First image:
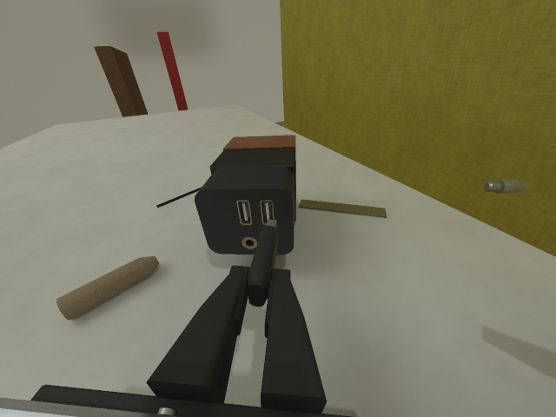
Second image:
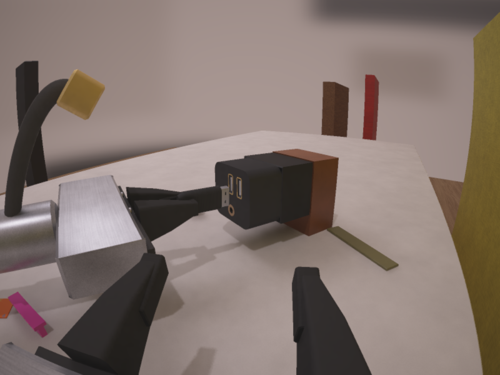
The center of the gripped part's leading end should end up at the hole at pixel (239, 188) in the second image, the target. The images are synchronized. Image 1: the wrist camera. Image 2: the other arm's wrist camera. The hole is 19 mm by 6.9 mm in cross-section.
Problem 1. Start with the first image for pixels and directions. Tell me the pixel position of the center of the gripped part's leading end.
(271, 230)

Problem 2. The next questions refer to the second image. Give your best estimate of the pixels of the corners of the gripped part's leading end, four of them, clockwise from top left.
(226, 185), (229, 187), (229, 205), (226, 203)

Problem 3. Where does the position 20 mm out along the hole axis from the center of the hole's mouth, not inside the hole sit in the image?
(221, 191)

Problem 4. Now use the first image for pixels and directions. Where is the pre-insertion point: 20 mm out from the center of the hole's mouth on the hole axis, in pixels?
(263, 230)

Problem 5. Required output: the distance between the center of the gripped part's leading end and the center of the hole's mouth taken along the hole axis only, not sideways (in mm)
15.4

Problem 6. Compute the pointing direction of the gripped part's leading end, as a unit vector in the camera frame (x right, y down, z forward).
[0.13, -0.54, 0.83]

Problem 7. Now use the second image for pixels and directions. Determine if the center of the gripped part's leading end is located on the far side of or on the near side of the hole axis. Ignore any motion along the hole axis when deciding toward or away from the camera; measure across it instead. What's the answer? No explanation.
Near side

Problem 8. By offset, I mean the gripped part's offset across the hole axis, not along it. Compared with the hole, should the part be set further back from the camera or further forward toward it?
Further back

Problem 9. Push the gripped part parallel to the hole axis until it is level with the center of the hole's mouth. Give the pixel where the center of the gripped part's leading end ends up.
(241, 192)

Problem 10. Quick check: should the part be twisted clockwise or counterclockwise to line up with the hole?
counterclockwise

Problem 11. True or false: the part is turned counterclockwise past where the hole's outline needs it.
False

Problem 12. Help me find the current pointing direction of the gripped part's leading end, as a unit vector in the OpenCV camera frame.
[0.86, -0.15, 0.50]

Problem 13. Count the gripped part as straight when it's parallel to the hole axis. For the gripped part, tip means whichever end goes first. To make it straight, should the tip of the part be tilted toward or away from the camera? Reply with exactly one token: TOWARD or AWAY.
AWAY

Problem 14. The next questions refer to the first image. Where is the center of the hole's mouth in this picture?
(267, 212)

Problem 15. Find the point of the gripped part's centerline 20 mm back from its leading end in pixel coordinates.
(266, 252)

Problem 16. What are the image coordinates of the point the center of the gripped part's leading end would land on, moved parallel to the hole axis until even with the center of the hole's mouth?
(274, 216)

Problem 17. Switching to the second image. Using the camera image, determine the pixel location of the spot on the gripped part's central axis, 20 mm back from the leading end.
(208, 199)

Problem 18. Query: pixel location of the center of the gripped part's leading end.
(227, 195)

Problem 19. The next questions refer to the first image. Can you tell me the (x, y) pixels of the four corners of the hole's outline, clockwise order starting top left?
(261, 201), (271, 201), (273, 223), (263, 223)
